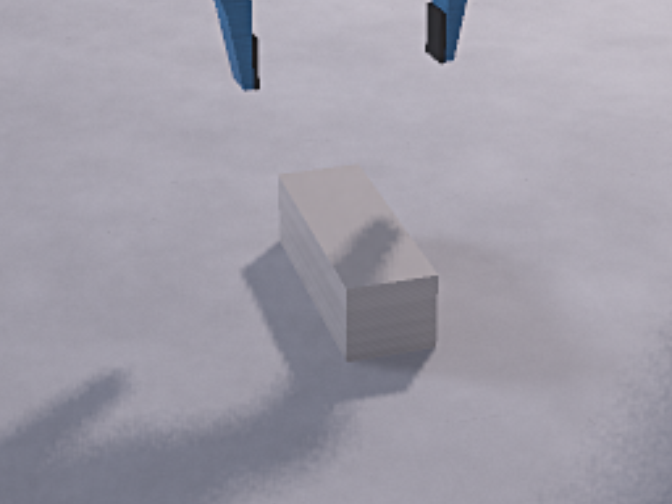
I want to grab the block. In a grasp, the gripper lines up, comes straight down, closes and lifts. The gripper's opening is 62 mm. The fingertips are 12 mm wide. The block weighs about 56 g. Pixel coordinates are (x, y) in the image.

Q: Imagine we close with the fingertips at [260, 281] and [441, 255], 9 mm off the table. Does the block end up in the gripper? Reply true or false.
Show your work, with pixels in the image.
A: Way in: clear.
The fingers overlap it by 17 mm from their tips.
Width at the pads: 28 mm
Once gripped, the pads press on it head-on.
Weight: about 56 g
Center of mass: [353, 256], 1 mm horizontally from the middle of where it's gripped
The pads can hold that.
Answer: true
